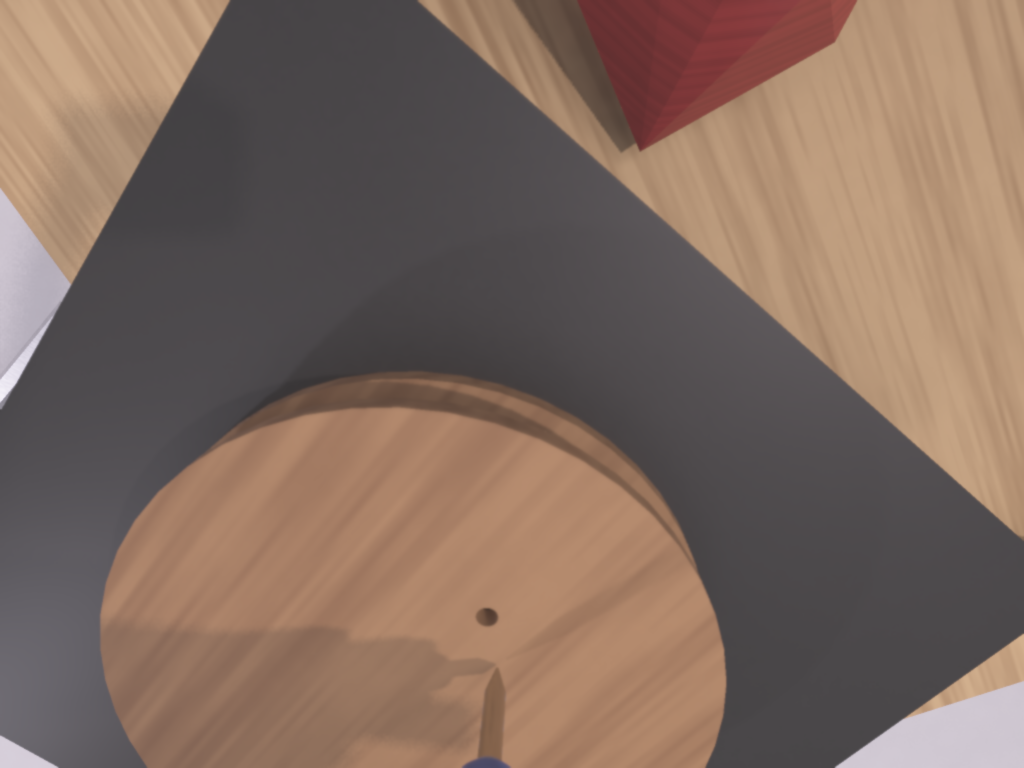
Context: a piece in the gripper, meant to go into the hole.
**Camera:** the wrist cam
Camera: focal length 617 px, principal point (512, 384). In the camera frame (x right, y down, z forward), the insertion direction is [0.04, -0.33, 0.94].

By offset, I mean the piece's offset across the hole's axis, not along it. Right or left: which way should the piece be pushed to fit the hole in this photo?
It should be pushed to the left.
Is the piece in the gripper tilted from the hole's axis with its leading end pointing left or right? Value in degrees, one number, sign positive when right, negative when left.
0
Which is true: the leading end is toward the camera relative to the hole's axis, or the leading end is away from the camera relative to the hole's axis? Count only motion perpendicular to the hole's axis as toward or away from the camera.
Away
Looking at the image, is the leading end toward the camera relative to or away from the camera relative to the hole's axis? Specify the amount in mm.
Away, 11.8 mm
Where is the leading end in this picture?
(497, 668)
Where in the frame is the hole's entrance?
(487, 617)
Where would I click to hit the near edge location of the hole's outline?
(487, 607)
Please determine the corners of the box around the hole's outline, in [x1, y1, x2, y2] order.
[475, 607, 498, 626]
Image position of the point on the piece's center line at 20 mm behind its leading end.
(490, 753)
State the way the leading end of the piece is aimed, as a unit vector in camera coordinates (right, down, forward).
[0.04, -0.33, 0.94]
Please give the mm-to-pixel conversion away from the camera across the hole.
4.0
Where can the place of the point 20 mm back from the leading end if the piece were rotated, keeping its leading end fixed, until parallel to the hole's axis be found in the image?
(490, 753)
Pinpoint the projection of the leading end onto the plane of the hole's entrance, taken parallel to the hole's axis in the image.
(497, 664)
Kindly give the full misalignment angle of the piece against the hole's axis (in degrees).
0°
